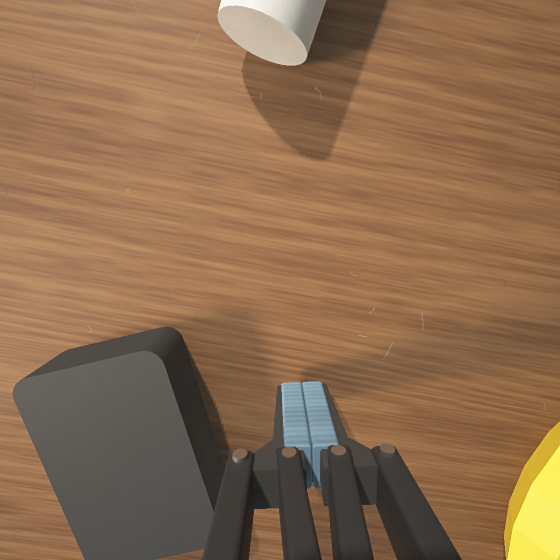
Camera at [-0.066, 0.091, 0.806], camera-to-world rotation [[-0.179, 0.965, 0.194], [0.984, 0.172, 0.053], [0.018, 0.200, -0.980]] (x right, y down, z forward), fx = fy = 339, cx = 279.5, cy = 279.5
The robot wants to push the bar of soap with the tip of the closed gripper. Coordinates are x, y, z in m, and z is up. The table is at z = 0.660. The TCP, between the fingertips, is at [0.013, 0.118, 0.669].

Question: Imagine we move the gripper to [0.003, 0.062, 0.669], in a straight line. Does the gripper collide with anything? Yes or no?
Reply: Yes

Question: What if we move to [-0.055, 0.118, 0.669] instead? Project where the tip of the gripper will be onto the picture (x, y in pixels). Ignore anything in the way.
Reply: [333, 249]

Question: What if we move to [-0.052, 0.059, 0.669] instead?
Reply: [190, 230]
